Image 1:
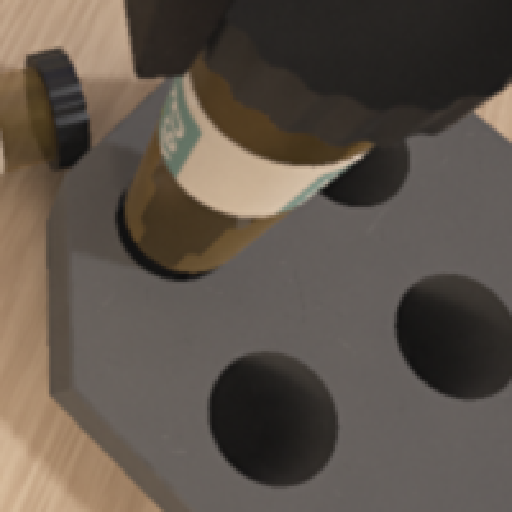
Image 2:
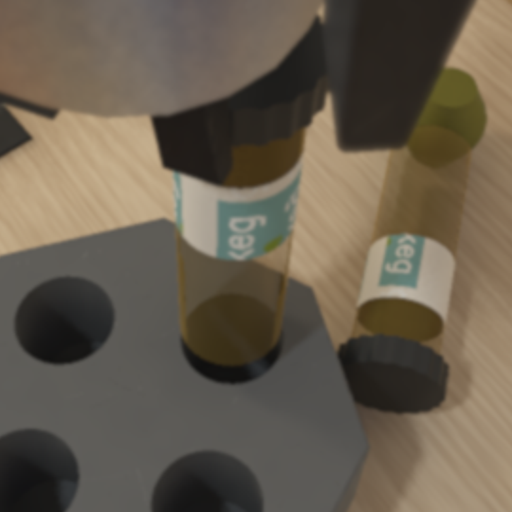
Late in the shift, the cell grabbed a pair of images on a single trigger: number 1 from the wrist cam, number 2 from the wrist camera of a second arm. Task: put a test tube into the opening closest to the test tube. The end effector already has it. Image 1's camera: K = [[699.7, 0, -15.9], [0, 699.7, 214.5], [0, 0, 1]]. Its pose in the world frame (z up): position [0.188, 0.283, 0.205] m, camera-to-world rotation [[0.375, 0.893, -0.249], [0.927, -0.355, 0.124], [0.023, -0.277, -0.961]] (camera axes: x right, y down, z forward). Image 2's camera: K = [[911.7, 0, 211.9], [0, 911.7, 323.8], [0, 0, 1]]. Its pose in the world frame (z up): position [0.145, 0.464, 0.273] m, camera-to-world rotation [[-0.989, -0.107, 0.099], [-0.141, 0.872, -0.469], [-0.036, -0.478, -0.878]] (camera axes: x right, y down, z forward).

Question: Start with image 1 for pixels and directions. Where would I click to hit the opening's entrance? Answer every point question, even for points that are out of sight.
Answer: x=176, y=221
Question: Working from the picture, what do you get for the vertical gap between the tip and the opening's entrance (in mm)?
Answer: 8.3
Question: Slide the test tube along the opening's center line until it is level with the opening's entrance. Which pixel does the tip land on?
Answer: x=176, y=222
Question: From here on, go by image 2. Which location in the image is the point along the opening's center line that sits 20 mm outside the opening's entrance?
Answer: x=230, y=302
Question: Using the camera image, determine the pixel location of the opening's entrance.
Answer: x=231, y=337
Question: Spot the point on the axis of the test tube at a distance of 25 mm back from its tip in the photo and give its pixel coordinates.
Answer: x=232, y=268
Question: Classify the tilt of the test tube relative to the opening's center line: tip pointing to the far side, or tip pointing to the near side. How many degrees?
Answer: 5° to the near side
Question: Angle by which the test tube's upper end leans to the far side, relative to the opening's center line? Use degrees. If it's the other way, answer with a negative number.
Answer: 5
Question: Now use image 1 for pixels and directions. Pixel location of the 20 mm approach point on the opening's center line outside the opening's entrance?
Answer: x=203, y=196
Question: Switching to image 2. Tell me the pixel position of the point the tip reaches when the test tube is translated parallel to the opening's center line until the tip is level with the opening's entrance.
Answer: x=231, y=337
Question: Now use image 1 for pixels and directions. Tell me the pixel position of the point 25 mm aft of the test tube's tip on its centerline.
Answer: x=213, y=177
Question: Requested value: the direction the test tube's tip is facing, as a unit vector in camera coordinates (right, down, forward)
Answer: [0.07, 0.27, 0.96]
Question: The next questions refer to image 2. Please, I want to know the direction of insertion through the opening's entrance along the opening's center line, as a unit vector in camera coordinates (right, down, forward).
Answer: [0.04, 0.48, 0.88]
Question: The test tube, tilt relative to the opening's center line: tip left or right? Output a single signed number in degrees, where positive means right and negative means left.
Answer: -3
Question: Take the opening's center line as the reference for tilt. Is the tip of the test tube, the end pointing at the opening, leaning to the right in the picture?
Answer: No
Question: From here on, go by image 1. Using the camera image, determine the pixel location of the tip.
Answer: x=187, y=212
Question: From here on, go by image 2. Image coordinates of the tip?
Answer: x=230, y=323
